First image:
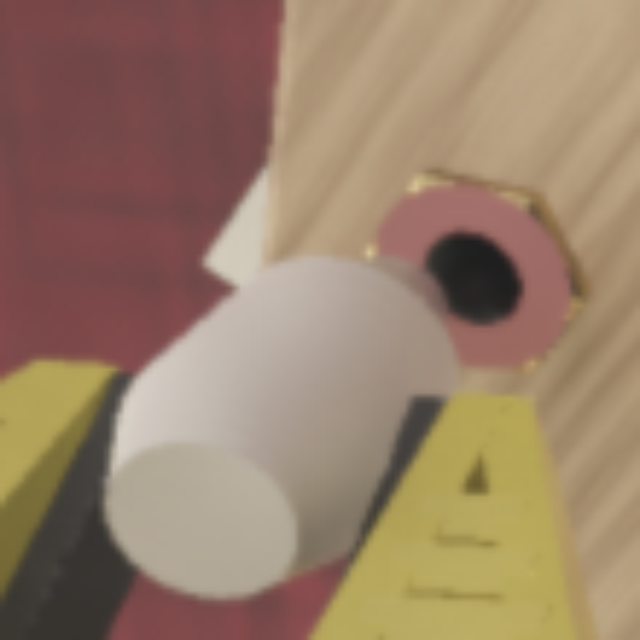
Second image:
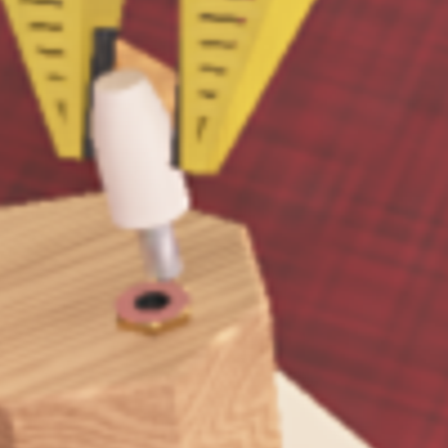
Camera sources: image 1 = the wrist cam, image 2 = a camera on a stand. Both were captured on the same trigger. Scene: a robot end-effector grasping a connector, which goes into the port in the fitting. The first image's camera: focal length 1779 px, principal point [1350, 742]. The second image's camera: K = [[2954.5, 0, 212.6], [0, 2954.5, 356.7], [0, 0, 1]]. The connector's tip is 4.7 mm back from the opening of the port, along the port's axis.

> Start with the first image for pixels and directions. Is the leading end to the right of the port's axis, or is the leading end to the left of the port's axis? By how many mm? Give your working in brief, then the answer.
Leading end at [399, 299], port at [473, 278]
Gap along the axis ≈ 4.7 mm
Pushed straight in, it lands at [430, 278]
Its miss has a component of 42.6 px to the left
Scale that way ≈ 16.97 px/mm
Offset = 42.6 / 16.97 = 2.5 mm
Answer: Left, 2.5 mm
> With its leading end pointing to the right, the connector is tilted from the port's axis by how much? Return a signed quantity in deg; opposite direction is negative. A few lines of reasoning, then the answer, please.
Leading end at [399, 299]
30 mm back along its center line: [217, 505]
If it were straight, that would be at [120, 484]
The difference has a component of 85.3 px to the right
At about 23.7 px/mm, that's 85.3 / 23.7 = 3.6 mm
Its tail end leans asin(3.6 / 30) = 7° that way, so its leading end points to the left
Answer: -7
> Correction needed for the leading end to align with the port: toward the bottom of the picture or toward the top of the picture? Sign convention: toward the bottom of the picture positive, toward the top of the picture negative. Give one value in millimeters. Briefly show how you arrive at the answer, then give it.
Leading end at [399, 299], port at [473, 278]
Gap along the axis ≈ 4.7 mm
Pushed straight in, it lands at [430, 278]
Its miss has a component of 1.0 px toward the top of the picture
Scale that way ≈ 17.04 px/mm
Offset = 1.0 / 17.04 = 0.1 mm
Answer: 0.1
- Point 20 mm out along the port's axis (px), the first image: [328, 380]
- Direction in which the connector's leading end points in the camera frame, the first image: [-0.18, -0.51, 0.84]
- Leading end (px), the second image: [165, 276]
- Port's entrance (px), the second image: [152, 301]
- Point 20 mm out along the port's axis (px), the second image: [138, 184]
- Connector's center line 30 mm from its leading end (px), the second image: [122, 91]
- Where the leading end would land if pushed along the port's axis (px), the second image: [168, 303]
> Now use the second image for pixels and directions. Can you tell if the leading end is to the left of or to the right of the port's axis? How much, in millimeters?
Right, 2.3 mm
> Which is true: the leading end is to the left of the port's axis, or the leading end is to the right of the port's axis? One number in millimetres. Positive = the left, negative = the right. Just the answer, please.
-2.3
